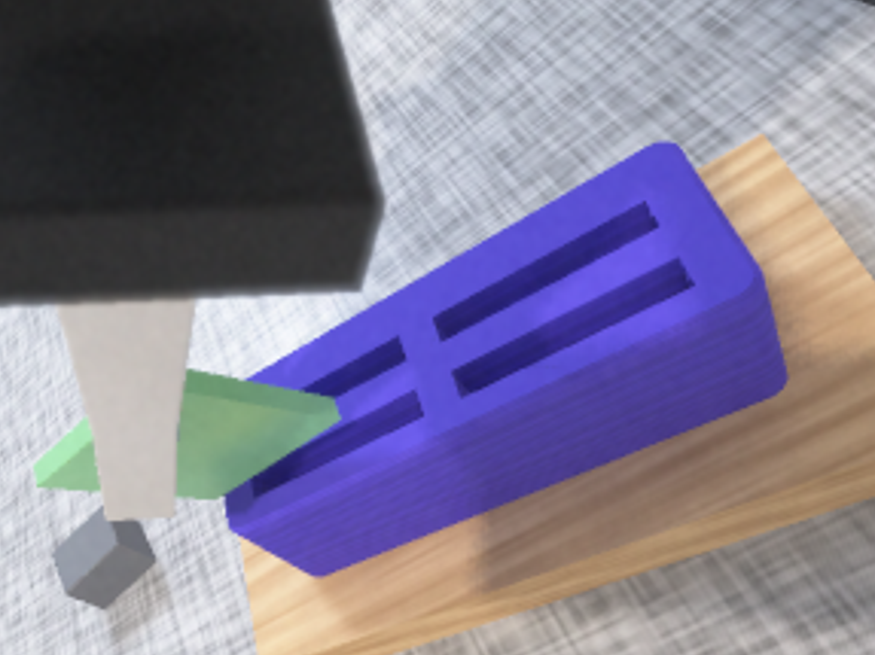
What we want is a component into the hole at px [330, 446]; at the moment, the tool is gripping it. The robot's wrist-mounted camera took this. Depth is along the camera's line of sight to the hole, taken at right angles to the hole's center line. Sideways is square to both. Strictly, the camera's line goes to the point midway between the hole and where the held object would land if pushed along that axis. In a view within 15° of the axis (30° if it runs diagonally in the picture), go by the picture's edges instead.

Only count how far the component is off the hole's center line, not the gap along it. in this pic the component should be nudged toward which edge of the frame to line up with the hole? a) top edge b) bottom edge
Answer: a
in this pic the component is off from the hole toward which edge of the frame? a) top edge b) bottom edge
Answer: b
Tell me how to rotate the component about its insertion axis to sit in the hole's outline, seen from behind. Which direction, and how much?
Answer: Counterclockwise, 2 degrees
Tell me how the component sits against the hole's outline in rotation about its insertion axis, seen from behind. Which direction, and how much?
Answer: Clockwise, 2 degrees
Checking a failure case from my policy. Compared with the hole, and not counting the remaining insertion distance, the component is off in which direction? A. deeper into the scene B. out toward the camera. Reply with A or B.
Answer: A
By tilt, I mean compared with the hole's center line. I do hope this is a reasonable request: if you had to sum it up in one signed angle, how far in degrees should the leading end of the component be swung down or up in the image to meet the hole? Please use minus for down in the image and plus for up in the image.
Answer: -19°
